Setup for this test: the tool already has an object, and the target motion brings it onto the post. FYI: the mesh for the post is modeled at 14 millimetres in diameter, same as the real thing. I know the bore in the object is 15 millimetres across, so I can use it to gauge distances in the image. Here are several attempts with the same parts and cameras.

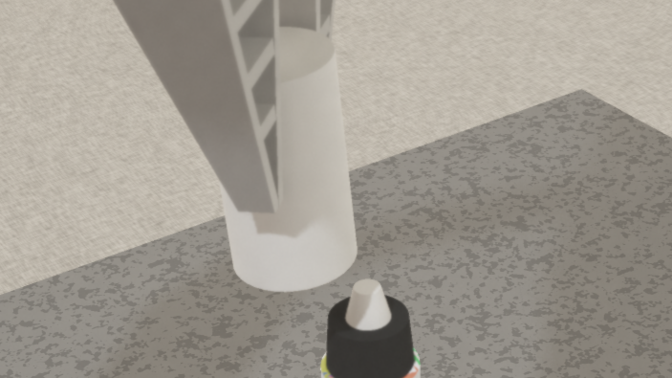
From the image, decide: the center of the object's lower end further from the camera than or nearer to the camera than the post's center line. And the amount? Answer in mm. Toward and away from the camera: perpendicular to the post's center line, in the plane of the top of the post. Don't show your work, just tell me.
3 mm nearer
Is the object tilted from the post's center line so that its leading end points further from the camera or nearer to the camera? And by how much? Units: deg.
0 degrees
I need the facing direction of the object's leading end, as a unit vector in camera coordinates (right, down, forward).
[0.06, 0.86, 0.51]

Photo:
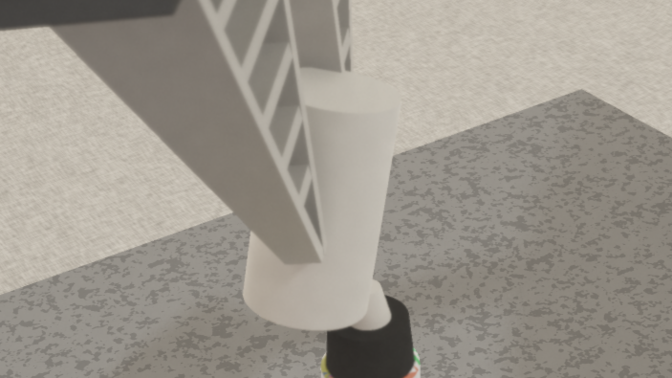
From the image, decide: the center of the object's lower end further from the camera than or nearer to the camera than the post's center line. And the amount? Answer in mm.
8 mm nearer
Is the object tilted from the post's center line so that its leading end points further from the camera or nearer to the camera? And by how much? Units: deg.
8 degrees nearer
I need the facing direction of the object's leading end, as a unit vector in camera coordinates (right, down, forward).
[-0.16, 0.91, 0.37]

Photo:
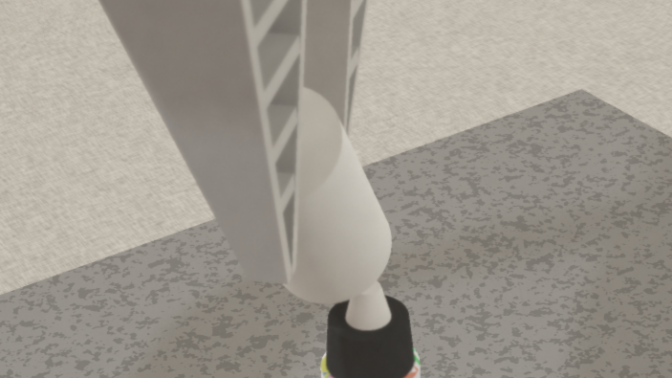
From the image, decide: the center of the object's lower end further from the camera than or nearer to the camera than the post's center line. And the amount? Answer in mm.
0 mm
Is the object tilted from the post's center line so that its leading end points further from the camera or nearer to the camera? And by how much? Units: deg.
32 degrees further
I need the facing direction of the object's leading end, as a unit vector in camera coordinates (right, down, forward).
[0.16, 0.44, 0.89]

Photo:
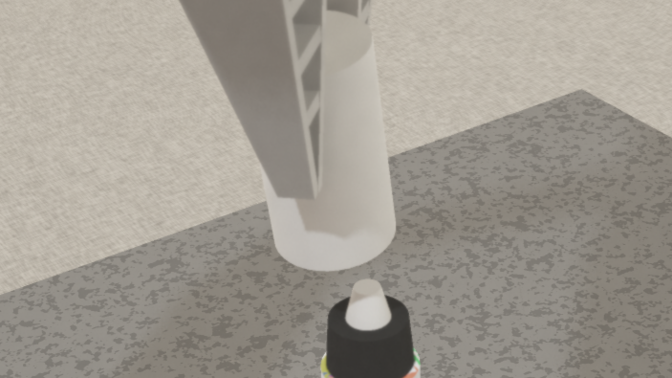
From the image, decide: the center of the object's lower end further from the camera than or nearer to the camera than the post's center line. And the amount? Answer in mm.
1 mm further
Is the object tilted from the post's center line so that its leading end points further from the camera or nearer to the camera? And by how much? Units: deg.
6 degrees further
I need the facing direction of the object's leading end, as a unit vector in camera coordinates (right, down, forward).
[0.08, 0.80, 0.60]

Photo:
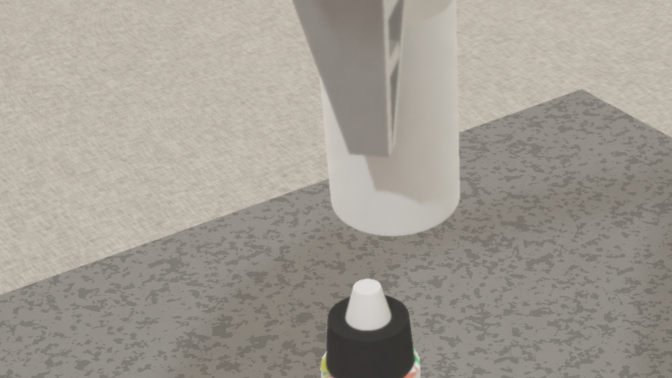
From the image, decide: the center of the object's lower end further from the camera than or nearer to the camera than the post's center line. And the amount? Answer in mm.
6 mm nearer
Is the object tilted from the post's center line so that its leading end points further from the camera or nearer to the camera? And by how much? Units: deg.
6 degrees further
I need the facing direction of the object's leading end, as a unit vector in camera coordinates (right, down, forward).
[0.03, 0.80, 0.60]

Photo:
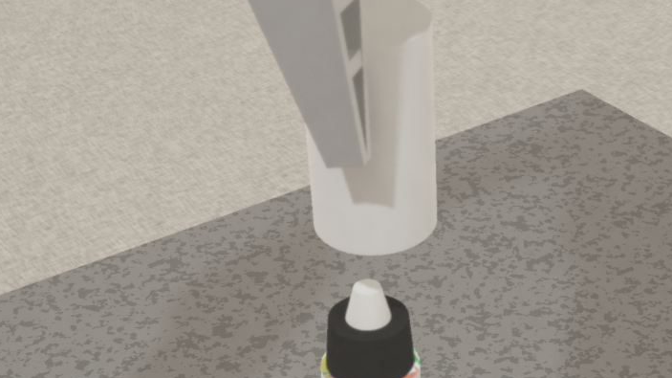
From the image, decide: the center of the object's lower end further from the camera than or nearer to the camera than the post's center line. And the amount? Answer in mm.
0 mm
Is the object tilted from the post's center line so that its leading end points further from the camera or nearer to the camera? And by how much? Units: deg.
2 degrees further
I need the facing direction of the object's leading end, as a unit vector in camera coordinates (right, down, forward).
[0.02, 0.84, 0.54]

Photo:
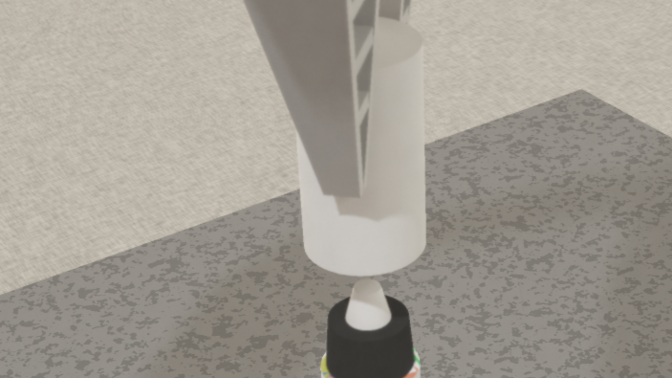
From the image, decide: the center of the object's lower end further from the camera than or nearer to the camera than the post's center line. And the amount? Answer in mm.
0 mm
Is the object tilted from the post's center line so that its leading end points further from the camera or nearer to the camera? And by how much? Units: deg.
0 degrees
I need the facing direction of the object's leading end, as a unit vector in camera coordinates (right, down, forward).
[0.01, 0.86, 0.51]

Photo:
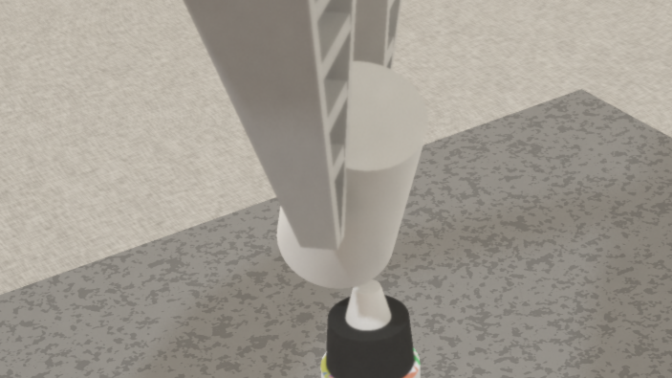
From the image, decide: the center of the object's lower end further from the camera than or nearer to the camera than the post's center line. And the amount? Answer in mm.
8 mm further
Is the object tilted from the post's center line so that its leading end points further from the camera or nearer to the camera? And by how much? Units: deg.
27 degrees further
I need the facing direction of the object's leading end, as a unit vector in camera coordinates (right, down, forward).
[-0.17, 0.54, 0.83]
